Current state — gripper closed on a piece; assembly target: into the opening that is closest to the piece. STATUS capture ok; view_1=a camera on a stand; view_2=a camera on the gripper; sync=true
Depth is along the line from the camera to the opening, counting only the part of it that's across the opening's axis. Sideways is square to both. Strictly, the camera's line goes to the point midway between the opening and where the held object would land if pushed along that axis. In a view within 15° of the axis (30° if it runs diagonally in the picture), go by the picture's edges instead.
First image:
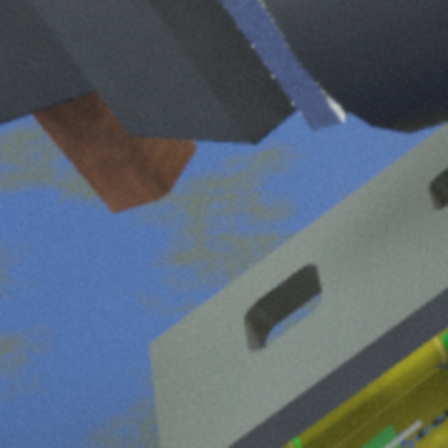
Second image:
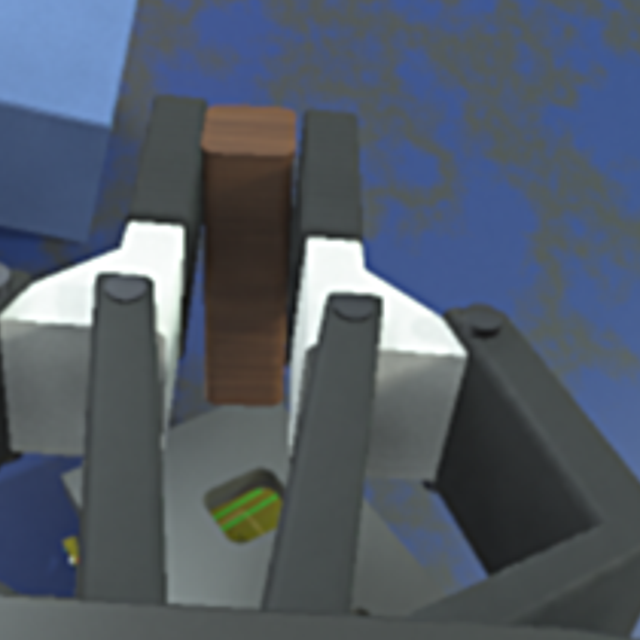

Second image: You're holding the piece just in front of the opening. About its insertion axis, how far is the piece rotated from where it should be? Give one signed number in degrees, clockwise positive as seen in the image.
+32°

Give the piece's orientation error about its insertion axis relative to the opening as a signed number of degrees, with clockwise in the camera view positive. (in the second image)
32°

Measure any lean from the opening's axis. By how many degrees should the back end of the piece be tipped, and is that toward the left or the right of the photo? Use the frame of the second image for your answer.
4°, toward the left.

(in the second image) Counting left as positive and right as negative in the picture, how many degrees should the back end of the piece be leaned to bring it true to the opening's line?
4°

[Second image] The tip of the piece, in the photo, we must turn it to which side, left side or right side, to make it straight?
right

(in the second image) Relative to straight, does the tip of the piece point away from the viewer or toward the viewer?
away

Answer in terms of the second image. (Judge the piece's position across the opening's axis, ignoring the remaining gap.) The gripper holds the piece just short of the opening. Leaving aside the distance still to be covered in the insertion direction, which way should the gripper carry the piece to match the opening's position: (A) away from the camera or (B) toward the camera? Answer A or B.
B

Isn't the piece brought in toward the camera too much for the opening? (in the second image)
No

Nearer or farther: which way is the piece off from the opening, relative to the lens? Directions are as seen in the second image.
Farther
